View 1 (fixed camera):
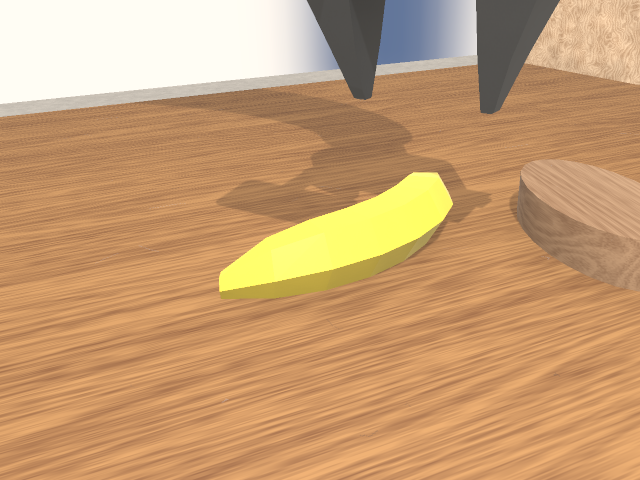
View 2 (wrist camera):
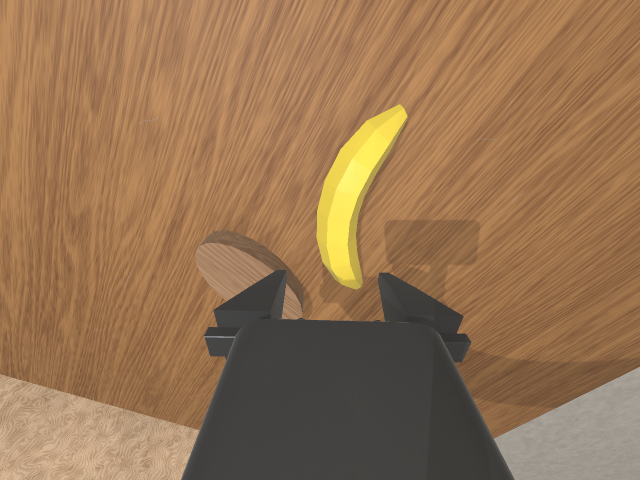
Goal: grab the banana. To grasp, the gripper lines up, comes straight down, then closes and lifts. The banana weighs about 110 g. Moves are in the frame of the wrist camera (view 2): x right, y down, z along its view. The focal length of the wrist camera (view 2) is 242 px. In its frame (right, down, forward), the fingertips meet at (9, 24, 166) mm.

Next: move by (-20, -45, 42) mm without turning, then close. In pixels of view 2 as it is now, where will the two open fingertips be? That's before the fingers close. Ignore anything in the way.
(269, 214) and (343, 216)

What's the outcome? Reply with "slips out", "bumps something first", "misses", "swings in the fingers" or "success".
bumps something first
